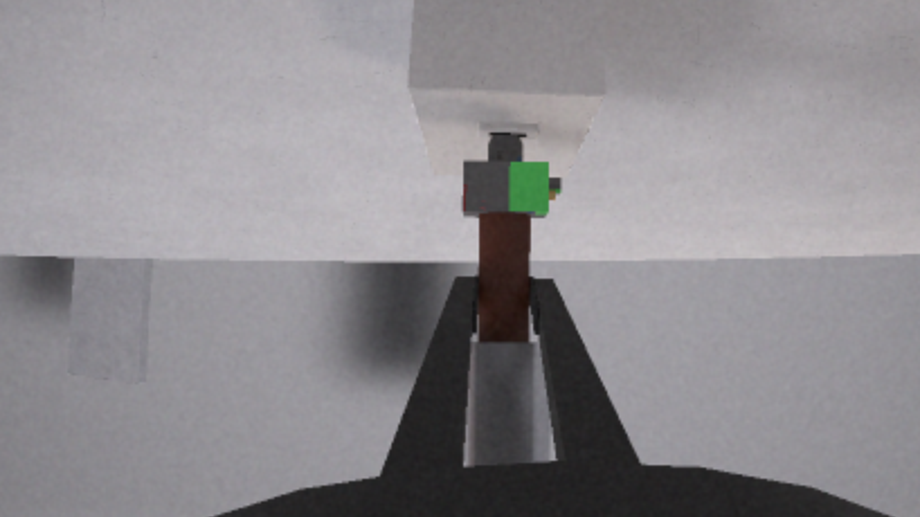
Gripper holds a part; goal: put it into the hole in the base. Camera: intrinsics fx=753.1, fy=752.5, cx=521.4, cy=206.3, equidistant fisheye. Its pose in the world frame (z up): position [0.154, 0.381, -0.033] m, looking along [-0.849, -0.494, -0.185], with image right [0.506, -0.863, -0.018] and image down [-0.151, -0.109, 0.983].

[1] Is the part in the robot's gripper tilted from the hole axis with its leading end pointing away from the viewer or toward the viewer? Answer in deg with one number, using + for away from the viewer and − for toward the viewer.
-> -1

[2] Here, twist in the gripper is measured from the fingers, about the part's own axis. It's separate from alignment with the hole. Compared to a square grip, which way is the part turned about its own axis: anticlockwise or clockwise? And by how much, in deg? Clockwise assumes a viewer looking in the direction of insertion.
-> Hard to tell from this view: somewhere between 15° clockwise and 16° anticlockwise. I'd look again from closer, or from another side.

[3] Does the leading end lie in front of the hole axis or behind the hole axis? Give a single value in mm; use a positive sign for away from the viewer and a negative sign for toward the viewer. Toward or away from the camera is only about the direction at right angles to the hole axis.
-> 0.2

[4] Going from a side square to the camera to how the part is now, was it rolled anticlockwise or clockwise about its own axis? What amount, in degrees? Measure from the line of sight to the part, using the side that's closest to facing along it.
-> Unclear from this view: probably between 19° clockwise and 12° anticlockwise. A closer look or another angle would help.

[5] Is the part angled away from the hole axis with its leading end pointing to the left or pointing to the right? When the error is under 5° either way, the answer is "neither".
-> neither

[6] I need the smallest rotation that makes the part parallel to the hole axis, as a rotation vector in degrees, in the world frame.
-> [-1, 1, 0]

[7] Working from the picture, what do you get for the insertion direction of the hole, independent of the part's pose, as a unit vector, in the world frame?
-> [0.00, 0.00, -1.00]

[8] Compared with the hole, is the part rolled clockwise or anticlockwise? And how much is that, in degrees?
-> Hard to tell from this view: probably between 21° clockwise and 10° anticlockwise. I'd look again from closer, or from another side.

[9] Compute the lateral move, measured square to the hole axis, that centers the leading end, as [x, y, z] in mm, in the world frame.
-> [0.4, -0.3, 0.0]

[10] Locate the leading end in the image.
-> (505, 135)

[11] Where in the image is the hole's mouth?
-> (507, 134)

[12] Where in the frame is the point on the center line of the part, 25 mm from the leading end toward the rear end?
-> (504, 247)

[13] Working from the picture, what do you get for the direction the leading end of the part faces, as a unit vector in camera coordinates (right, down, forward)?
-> [0.01, -0.99, 0.16]

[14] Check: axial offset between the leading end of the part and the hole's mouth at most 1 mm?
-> yes

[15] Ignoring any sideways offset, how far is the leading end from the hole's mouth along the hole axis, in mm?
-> 0.2 mm
